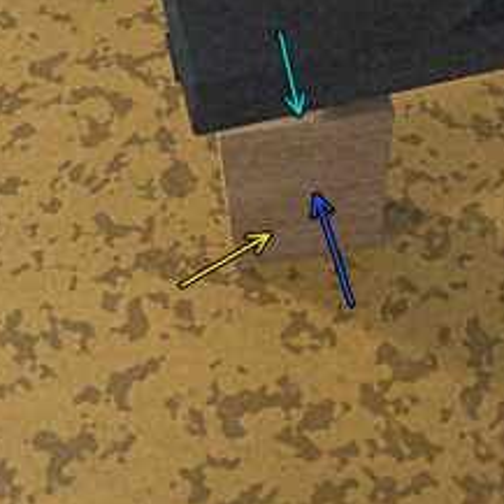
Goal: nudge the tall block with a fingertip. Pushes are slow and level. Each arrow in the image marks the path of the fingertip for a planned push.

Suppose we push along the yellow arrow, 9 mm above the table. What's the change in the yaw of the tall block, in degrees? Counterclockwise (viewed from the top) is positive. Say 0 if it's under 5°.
0
